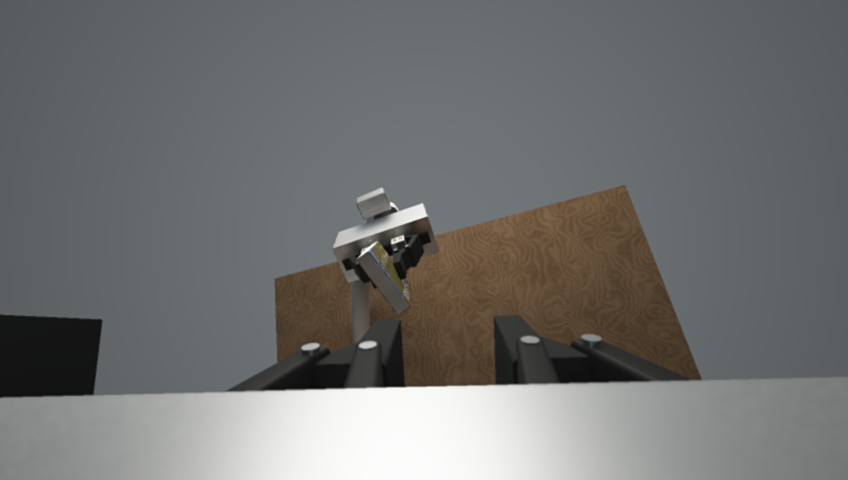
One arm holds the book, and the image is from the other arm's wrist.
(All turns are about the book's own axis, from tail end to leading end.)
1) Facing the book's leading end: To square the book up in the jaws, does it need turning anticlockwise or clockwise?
clockwise
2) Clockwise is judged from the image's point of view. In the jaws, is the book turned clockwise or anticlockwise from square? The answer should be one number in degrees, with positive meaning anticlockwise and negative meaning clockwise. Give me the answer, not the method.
17
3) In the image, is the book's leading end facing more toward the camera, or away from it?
toward
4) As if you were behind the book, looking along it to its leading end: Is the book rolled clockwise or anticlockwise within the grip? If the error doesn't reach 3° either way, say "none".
clockwise
